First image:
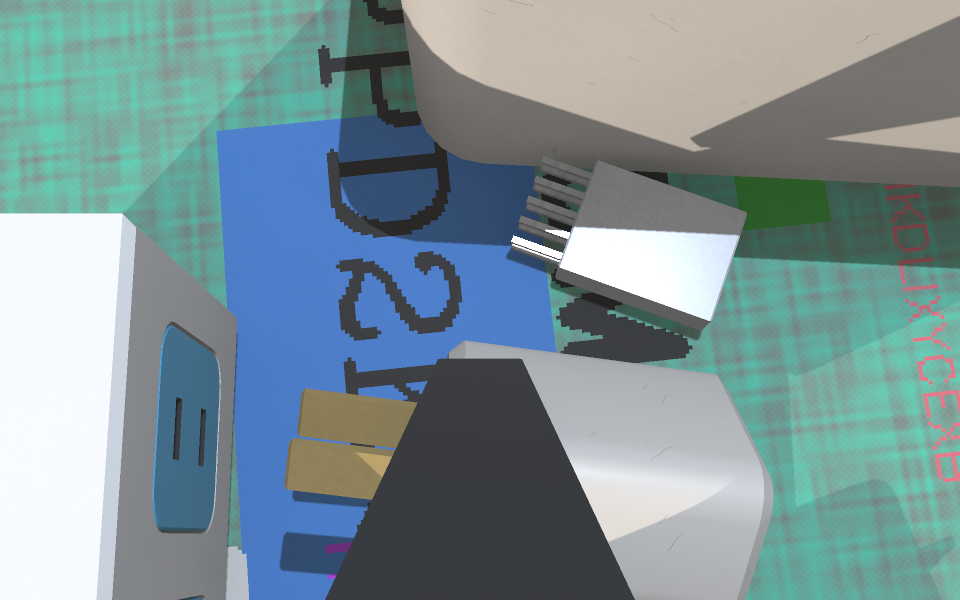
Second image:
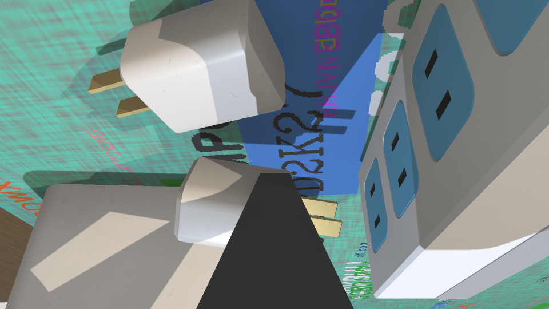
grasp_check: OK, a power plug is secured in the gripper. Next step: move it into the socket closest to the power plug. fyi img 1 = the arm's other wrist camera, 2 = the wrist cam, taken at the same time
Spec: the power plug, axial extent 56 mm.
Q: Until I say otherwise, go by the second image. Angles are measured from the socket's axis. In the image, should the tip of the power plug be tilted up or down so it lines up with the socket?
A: up
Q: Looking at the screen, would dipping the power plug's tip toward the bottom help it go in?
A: No
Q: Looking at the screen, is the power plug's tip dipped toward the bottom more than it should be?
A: Yes
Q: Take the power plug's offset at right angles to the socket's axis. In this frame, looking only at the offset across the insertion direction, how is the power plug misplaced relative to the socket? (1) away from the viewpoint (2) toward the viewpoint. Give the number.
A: 2
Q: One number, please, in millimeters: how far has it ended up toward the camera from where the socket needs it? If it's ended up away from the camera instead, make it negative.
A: +3.2 mm
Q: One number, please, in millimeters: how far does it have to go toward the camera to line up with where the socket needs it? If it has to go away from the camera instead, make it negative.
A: -3.2 mm
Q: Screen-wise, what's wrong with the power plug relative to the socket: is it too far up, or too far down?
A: It's too far down on the screen.
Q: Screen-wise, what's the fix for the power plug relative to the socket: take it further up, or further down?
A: Take it further up on the screen.
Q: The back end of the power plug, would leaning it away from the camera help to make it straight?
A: Yes
